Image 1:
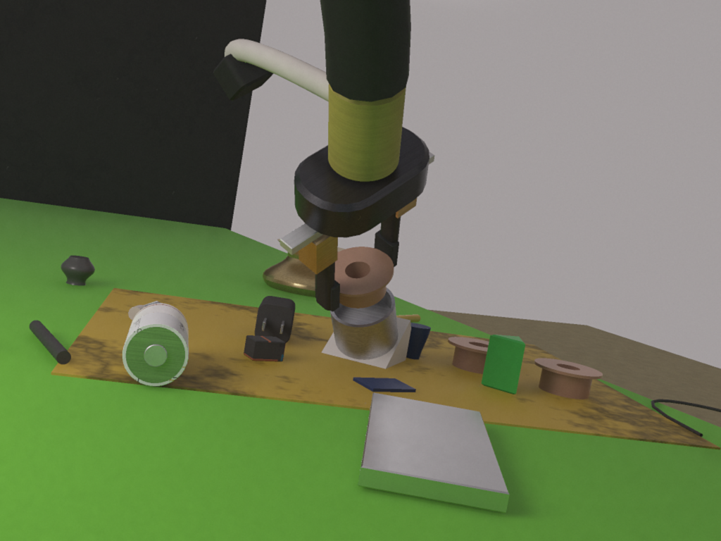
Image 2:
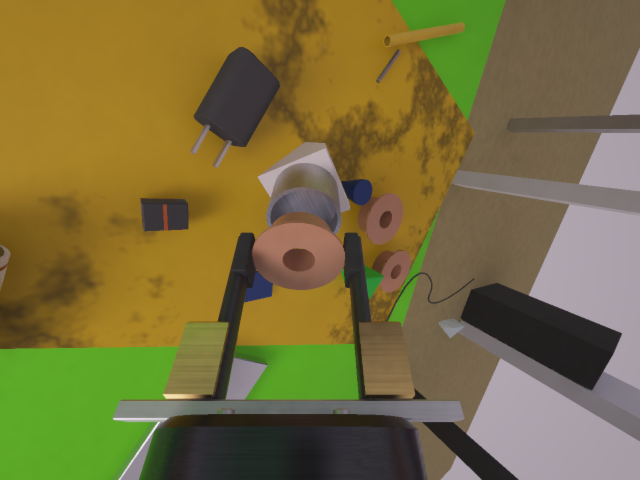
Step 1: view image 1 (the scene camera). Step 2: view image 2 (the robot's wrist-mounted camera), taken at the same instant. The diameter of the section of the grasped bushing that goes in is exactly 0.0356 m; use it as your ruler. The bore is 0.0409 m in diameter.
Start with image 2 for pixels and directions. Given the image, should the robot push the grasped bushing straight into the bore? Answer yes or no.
Yes. It's lined up and straight, so guide it straight in.
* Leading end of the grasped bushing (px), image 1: (360, 290)
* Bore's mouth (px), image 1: (362, 303)
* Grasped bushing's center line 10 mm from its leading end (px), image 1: (358, 279)
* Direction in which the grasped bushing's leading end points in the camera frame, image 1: [0.09, 0.75, 0.65]
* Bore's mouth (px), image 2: (304, 220)
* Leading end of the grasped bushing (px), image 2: (300, 237)
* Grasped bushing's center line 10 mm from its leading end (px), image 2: (299, 249)
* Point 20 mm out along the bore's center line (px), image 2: (302, 241)
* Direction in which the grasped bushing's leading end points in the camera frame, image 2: [0.00, -0.65, 0.76]
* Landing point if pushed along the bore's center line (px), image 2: (302, 222)
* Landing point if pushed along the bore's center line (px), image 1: (362, 305)
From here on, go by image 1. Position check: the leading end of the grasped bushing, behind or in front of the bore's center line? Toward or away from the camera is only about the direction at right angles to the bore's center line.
In front
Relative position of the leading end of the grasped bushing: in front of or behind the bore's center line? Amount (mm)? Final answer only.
2 mm in front
